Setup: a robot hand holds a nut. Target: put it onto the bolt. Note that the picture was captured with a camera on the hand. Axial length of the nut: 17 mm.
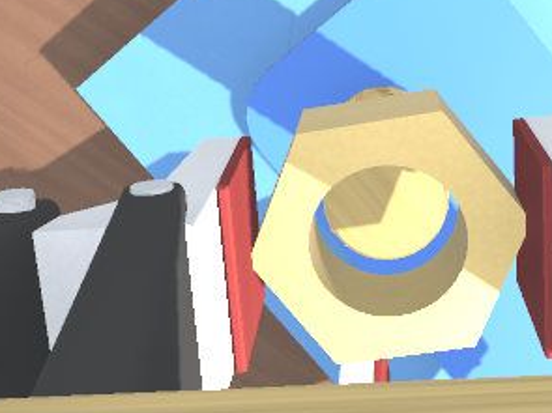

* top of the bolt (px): (386, 202)
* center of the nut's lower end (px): (385, 207)
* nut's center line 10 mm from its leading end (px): (386, 227)
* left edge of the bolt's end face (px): (328, 201)
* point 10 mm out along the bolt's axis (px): (387, 220)
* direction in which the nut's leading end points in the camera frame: [0.08, -0.29, 0.95]
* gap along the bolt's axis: 13 mm
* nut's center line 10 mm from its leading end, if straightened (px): (386, 227)
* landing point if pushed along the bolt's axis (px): (384, 183)
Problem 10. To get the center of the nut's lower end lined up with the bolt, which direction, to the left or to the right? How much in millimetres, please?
0 mm
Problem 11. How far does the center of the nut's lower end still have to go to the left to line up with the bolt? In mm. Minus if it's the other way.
0
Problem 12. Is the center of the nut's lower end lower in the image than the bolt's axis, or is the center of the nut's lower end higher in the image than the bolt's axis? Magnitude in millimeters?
3 mm higher
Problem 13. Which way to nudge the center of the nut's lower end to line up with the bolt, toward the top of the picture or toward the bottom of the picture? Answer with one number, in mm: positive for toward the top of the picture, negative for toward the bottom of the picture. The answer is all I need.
-3
